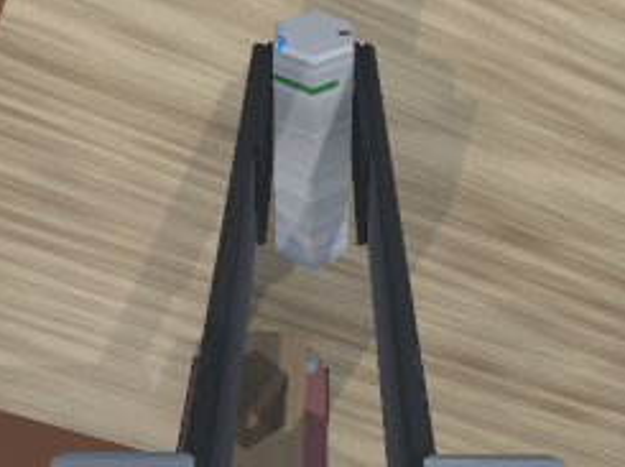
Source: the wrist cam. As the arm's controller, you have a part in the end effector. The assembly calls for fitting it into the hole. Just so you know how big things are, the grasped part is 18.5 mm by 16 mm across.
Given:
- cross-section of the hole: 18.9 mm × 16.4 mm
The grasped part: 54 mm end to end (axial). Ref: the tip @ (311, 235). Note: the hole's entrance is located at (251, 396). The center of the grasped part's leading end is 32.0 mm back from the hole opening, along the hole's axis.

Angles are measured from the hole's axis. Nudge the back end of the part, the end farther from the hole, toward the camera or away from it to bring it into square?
Toward the camera
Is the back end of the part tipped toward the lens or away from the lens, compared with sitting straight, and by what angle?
Away from the lens, 5°
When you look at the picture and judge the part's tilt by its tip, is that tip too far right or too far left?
The tip is too far right.
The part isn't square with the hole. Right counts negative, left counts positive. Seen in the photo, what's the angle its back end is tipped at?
5°
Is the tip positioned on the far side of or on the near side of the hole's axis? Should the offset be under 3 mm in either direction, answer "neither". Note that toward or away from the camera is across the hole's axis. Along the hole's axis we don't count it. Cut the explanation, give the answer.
far side
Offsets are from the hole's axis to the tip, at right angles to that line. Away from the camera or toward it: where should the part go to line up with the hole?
Toward it
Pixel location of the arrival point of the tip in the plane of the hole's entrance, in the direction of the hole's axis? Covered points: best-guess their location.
(300, 322)
